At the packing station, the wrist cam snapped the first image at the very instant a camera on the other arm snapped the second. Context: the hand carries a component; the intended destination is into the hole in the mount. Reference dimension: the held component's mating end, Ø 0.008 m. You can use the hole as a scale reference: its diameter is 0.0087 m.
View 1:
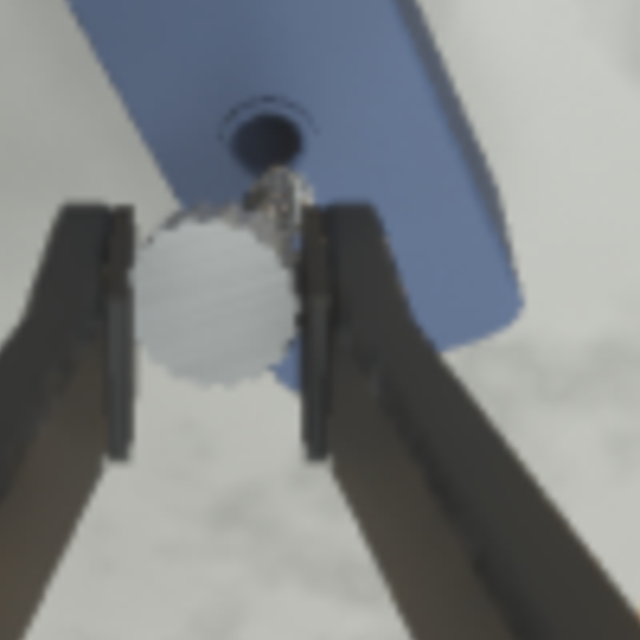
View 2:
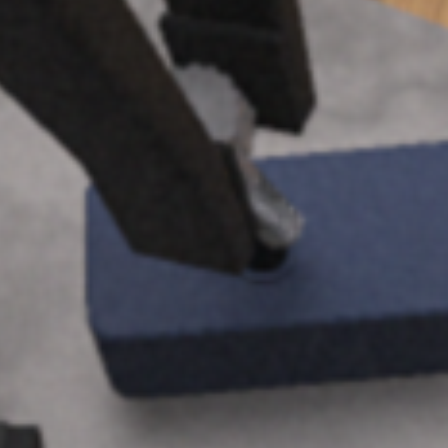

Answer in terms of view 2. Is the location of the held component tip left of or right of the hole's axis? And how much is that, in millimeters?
4.0 mm right
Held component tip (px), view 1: [282, 197]
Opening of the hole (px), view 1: [267, 145]
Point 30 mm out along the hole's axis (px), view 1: [273, 284]
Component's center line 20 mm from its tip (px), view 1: [250, 245]
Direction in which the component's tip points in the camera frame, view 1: [0.22, -0.34, 0.91]
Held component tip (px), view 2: [283, 229]
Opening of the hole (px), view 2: [262, 250]
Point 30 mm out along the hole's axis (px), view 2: [253, 154]
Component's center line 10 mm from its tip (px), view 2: [261, 205]
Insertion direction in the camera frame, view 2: [0.06, 0.40, 0.92]
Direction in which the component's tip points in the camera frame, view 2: [0.40, 0.27, 0.88]
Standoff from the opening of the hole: 6.5 mm
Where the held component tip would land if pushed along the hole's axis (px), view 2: [284, 248]
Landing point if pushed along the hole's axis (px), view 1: [281, 169]
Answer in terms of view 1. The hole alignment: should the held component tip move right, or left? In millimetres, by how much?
1.6 mm left
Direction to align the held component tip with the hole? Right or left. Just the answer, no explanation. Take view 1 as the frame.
Left
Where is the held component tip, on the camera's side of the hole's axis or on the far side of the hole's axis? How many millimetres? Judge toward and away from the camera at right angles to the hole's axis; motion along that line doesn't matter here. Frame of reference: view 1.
3.7 mm to the far side
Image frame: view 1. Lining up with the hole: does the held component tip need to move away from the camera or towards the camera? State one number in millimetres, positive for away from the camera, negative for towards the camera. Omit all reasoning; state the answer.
-3.7
